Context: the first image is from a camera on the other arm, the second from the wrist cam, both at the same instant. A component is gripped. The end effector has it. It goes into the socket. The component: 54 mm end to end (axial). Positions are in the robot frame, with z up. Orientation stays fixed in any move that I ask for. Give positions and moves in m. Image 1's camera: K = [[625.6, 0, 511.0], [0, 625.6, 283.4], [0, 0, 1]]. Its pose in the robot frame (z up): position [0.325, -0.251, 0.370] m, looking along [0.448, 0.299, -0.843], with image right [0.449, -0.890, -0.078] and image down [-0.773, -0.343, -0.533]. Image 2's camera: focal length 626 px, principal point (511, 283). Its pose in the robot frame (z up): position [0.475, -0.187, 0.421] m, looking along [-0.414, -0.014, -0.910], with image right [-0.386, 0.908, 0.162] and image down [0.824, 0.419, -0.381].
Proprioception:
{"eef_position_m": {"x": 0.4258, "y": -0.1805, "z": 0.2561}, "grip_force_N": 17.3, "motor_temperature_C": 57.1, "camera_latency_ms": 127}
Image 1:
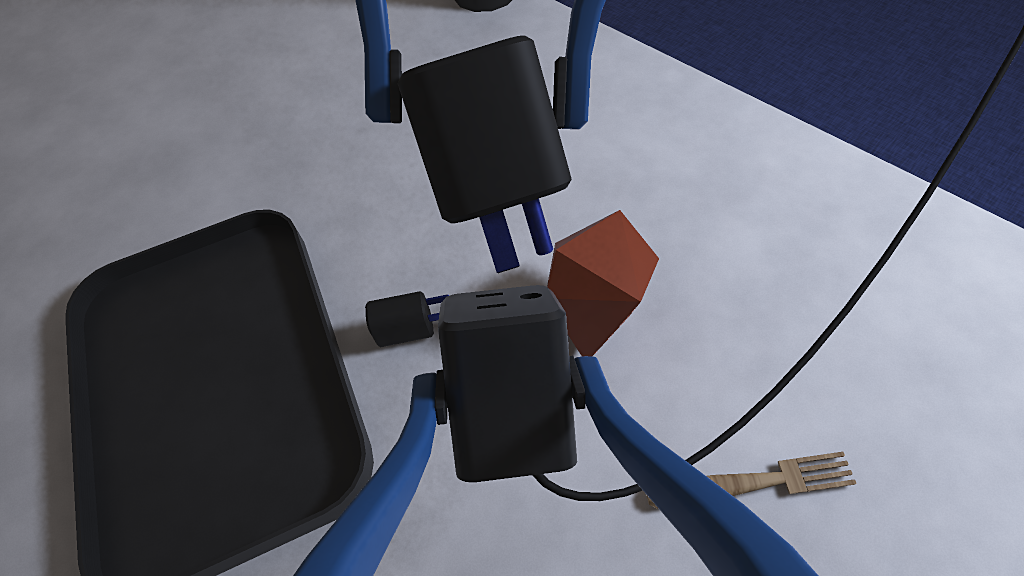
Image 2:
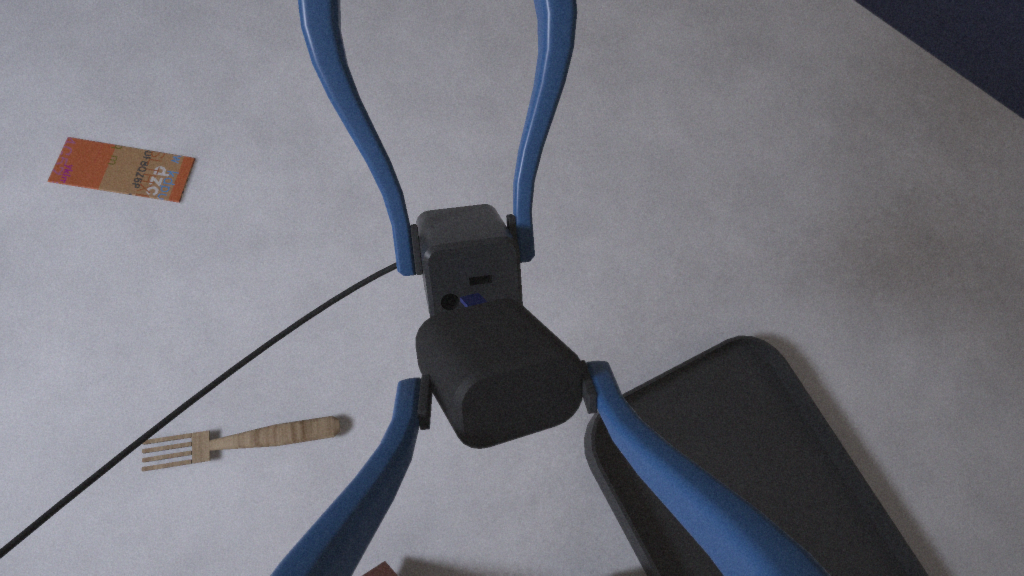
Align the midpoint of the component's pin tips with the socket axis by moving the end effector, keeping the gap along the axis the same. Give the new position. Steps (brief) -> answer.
Now at {"x": 0.4258, "y": -0.1805, "z": 0.2561}
Move by {"x": -0.0036, "y": 0.0038, "z": 0.0013}
x: 0.4258 - 0.0036 = 0.4222
y: -0.1805 + 0.0038 = -0.1767
z: 0.2561 + 0.0013 = 0.2574
Final answer: {"x": 0.4222, "y": -0.1767, "z": 0.2574}
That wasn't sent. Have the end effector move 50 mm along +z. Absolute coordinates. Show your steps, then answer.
Now at {"x": 0.4258, "y": -0.1805, "z": 0.2561}
Move by {"x": 0.0000, "y": 0.0000, "z": 0.0500}
x: 0.4258 + 0.0000 = 0.4258
y: -0.1805 + 0.0000 = -0.1805
z: 0.2561 + 0.0500 = 0.3061
Final answer: {"x": 0.4258, "y": -0.1805, "z": 0.3061}
